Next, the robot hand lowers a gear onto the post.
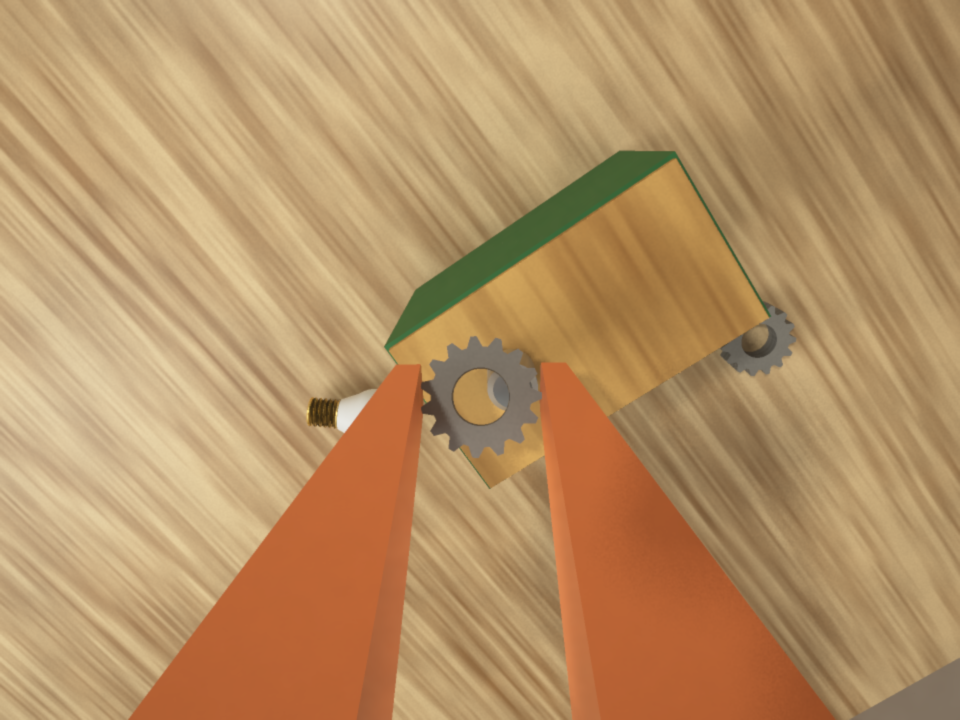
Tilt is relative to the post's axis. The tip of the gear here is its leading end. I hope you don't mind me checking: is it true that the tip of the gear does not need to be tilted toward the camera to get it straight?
No

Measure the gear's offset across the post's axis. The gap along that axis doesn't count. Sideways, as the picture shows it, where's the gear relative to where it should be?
Too far left

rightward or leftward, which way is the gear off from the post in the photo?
leftward

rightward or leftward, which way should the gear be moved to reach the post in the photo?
rightward
